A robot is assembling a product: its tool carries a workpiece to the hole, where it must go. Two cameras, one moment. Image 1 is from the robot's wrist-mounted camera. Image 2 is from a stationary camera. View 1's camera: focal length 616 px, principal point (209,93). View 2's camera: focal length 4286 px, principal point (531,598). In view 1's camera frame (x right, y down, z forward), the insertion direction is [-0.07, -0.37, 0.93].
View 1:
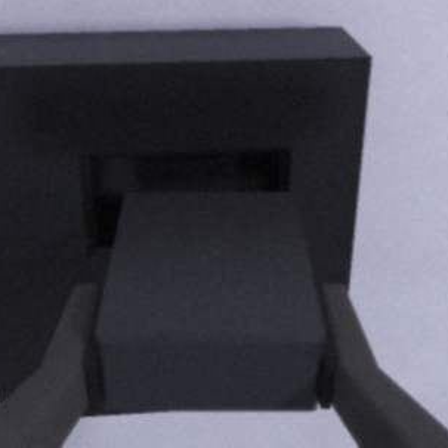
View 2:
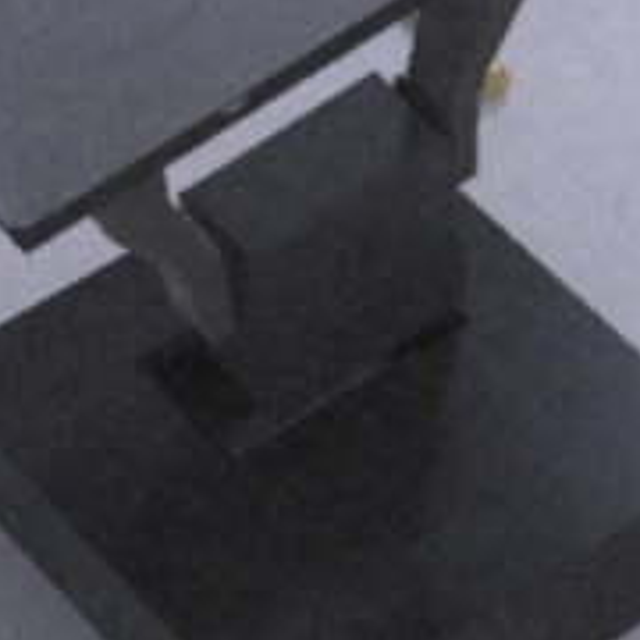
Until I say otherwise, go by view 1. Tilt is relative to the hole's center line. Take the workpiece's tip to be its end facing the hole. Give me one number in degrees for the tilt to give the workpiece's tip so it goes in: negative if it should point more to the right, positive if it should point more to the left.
+4.4°

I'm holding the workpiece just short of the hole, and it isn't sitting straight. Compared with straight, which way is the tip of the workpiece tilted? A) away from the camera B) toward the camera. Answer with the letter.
B

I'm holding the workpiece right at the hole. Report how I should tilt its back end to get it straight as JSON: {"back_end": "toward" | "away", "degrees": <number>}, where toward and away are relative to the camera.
{"back_end": "toward", "degrees": 3.6}

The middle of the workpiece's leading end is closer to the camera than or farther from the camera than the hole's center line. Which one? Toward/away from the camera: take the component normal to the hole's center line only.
farther
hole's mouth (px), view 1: (187,205)
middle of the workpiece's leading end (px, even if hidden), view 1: (209,223)
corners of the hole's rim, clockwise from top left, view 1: (88,162), (282,156), (278,245), (96,253)
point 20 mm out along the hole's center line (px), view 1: (191,261)
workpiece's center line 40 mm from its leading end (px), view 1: (209,373)
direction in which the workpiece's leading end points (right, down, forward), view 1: [0.00, -0.43, 0.90]
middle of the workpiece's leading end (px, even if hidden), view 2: (338,330)
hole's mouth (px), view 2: (301,341)
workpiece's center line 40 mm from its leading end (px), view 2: (312,166)
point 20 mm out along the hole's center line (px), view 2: (289,251)
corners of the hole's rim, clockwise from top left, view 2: (147,363), (365,236), (454,319), (233,450)
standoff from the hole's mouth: 1.9 mm
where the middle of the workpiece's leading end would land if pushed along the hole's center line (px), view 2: (339,338)
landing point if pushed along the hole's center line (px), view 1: (209,218)

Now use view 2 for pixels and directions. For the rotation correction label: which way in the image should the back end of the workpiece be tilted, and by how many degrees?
Right, 1.5°

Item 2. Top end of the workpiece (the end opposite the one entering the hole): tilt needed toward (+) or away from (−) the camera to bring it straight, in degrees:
-5.5°

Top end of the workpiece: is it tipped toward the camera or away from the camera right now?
toward
